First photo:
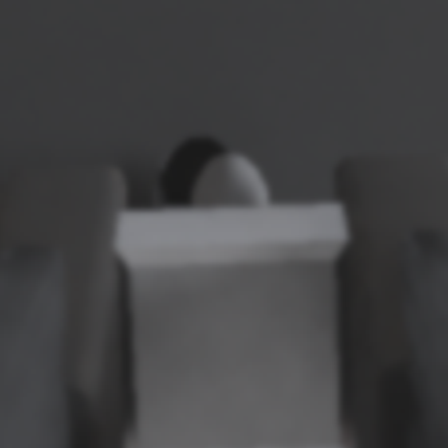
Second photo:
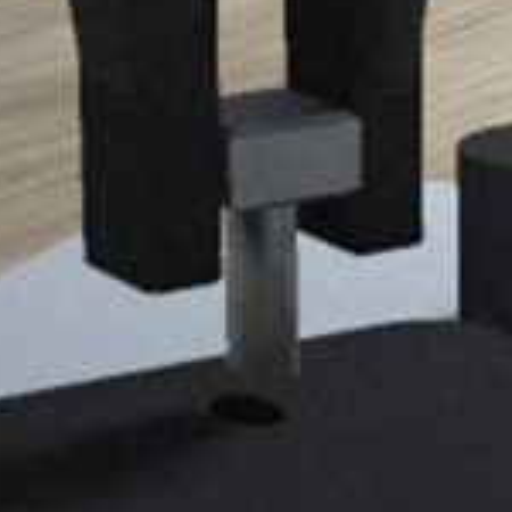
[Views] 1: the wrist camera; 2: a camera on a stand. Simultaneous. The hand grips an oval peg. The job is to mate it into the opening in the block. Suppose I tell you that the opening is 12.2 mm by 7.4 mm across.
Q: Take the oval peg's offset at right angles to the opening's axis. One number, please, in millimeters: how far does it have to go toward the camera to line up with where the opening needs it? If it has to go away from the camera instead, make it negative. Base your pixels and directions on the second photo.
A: +1 mm

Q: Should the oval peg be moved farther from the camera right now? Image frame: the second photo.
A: No

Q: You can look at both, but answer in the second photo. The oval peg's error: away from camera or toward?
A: Away from the camera.

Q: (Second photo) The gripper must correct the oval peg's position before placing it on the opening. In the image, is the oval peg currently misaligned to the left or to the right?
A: To the right

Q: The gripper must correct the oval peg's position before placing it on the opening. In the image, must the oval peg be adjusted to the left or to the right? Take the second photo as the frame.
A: To the left
